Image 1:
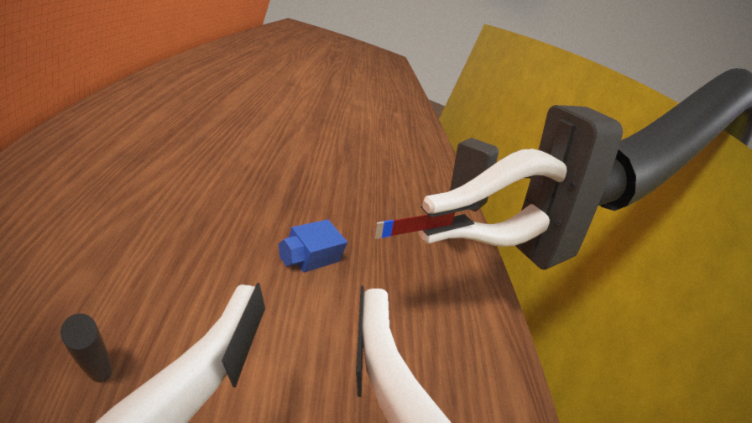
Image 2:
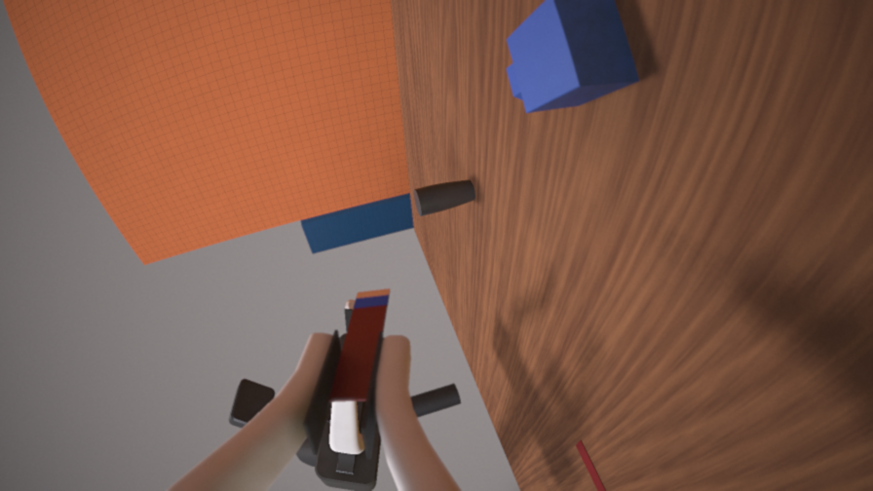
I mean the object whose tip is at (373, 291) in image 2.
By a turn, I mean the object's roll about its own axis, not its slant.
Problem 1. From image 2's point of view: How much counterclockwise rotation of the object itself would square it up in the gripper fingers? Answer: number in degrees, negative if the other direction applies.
-8.4

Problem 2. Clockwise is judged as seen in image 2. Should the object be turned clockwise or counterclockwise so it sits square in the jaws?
clockwise

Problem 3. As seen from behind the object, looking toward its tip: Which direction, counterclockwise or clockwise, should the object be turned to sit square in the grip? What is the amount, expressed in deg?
clockwise, 8.4 deg
